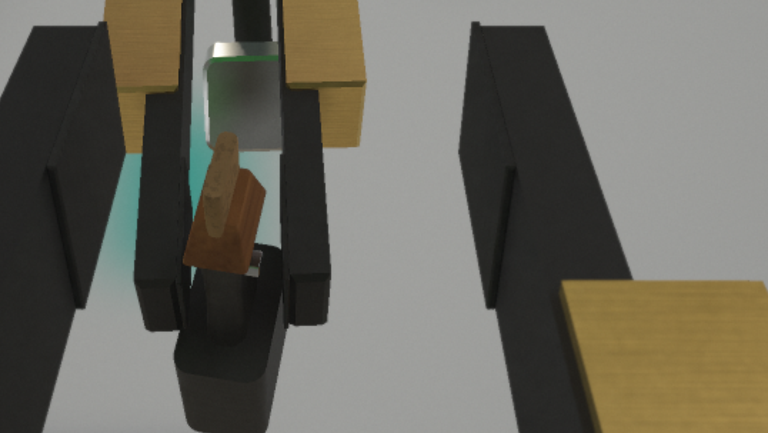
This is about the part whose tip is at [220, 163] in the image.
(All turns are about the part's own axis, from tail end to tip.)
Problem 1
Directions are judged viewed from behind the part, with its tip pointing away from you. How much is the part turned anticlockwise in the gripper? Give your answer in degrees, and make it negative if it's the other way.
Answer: 12
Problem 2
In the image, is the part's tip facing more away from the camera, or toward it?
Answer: toward
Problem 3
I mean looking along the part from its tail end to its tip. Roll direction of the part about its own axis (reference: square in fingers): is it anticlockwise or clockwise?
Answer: anticlockwise
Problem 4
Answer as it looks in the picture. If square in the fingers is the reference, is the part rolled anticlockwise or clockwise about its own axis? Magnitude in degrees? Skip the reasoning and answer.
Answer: 12 deg clockwise
